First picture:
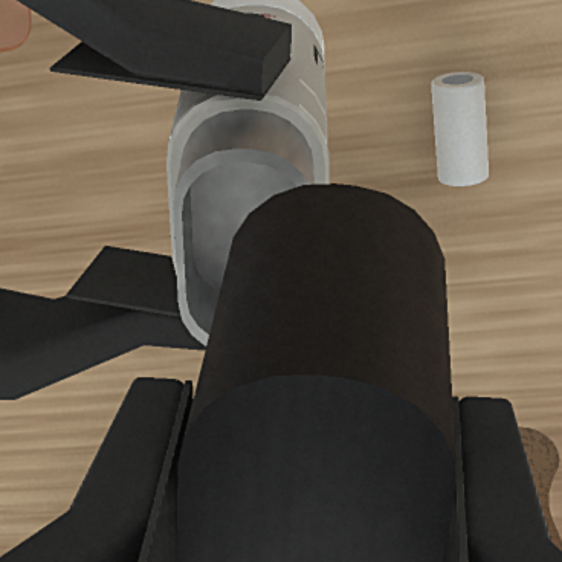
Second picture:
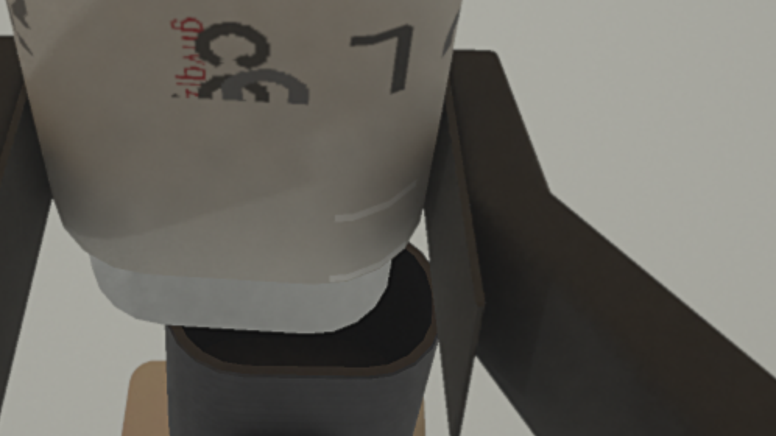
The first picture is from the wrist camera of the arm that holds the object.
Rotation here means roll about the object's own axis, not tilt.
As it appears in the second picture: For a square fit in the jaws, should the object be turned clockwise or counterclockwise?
clockwise

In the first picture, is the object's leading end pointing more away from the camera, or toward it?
away

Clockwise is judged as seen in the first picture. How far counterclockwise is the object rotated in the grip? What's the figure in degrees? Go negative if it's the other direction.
-3

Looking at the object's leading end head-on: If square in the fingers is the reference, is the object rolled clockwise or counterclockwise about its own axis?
counterclockwise

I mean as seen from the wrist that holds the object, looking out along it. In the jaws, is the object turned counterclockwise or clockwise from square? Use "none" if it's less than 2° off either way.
clockwise
